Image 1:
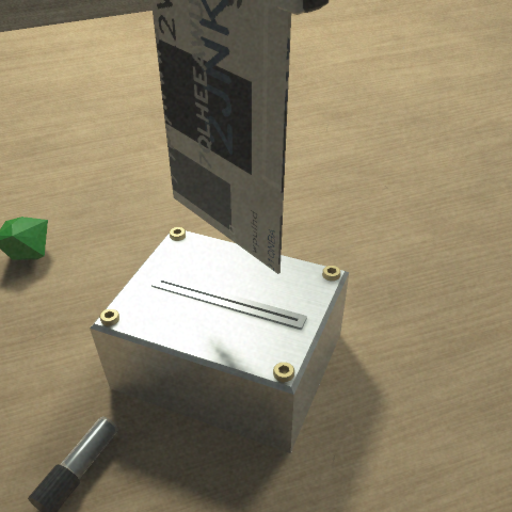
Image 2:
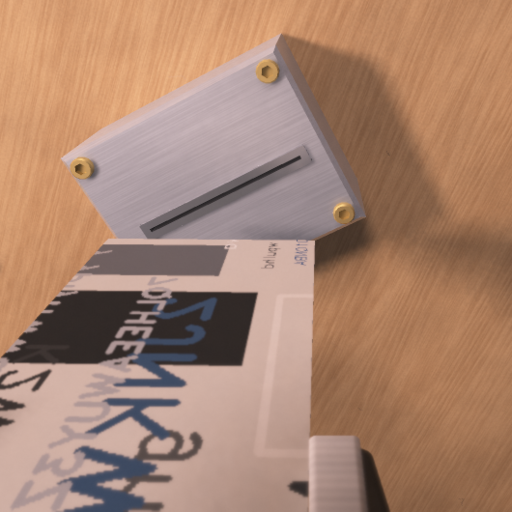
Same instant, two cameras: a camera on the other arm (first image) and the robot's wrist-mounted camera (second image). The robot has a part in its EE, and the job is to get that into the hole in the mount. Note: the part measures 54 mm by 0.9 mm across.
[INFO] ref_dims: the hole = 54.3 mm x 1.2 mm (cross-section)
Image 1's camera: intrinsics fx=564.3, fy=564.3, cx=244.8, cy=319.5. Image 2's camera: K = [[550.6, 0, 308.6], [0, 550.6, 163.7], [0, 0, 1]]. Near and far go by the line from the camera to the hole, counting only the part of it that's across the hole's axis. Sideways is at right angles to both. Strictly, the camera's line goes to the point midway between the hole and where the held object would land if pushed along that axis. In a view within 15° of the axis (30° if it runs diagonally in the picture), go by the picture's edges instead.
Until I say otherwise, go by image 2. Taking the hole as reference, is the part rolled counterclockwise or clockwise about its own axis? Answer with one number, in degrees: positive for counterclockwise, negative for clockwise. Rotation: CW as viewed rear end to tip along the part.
-27

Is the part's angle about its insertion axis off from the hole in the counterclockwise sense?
No.

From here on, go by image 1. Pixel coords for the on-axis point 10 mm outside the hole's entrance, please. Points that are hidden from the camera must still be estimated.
x=224, y=279

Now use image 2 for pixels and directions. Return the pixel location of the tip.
x=211, y=240

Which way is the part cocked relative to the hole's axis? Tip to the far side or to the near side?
far side

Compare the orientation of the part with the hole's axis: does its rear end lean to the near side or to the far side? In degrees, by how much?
2° to the near side

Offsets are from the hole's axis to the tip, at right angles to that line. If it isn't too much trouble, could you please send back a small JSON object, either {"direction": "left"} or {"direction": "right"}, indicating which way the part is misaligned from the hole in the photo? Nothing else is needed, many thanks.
{"direction": "right"}

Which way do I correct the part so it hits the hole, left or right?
left

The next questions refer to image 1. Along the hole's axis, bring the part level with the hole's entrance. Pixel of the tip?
x=227, y=302

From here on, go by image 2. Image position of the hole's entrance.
x=223, y=194

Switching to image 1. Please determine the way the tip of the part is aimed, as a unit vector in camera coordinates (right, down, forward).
[0.01, 0.72, 0.69]

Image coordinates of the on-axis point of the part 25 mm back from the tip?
x=219, y=161

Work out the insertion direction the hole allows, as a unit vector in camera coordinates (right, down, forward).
[0.03, 0.69, 0.72]

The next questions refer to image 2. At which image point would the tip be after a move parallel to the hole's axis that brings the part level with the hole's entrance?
x=227, y=196

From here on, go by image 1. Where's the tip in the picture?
x=222, y=232

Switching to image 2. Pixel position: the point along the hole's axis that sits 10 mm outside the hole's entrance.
x=219, y=207

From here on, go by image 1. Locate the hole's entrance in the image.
x=226, y=299

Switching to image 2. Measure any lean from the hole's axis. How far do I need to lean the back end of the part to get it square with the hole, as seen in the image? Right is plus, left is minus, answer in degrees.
2°

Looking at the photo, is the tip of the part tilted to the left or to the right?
To the right.

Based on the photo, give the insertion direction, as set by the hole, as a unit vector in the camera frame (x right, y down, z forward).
[0.00, -0.32, 0.95]

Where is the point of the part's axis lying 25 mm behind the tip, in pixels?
x=189, y=288

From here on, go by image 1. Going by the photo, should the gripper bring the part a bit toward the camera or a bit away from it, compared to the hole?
A bit away from the camera, 1.3 mm.
